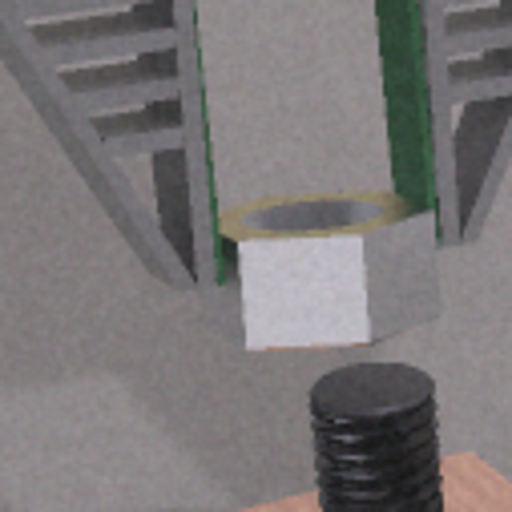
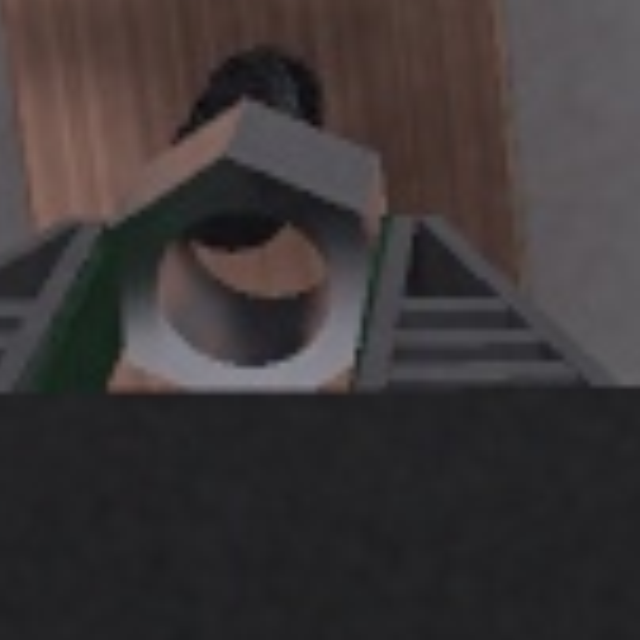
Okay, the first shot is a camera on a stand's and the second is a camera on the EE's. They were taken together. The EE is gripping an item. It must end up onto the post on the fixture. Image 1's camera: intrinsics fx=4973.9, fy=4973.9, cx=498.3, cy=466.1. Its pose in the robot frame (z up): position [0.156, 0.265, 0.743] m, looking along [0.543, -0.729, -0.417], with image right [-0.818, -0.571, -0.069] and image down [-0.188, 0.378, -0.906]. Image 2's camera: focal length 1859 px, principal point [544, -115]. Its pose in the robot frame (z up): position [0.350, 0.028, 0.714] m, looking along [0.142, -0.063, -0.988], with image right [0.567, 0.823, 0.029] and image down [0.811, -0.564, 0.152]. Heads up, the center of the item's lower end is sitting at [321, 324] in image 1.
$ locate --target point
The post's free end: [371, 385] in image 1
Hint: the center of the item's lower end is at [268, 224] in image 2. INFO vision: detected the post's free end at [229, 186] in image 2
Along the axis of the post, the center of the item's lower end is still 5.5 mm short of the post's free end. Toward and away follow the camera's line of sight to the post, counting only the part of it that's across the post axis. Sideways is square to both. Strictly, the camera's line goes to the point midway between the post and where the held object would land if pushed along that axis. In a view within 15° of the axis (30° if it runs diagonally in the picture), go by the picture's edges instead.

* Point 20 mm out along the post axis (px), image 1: [350, 141]
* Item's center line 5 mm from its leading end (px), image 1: [316, 260]
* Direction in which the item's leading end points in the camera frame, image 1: [0.07, 0.96, 0.26]
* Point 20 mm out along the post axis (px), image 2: [181, 293]
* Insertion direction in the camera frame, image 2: [-0.03, -0.15, 0.99]
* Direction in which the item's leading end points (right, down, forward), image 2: [0.03, -0.31, 0.95]
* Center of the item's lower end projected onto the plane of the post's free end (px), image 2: [277, 197]
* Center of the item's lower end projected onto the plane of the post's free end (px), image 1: [327, 390]
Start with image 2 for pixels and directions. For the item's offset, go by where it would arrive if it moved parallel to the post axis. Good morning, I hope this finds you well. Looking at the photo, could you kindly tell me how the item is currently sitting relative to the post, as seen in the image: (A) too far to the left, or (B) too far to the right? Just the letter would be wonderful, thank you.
B
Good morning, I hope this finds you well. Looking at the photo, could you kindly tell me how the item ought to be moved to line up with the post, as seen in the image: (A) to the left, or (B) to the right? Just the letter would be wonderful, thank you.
A
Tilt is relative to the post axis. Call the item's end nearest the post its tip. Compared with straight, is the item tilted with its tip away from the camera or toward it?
It's tilted with its tip toward the camera.
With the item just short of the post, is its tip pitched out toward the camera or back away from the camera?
Out toward the camera
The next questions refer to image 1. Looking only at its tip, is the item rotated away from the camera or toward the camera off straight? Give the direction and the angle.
Toward the camera, 10°
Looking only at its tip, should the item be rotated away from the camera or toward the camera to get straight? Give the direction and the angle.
Away from the camera, 10°
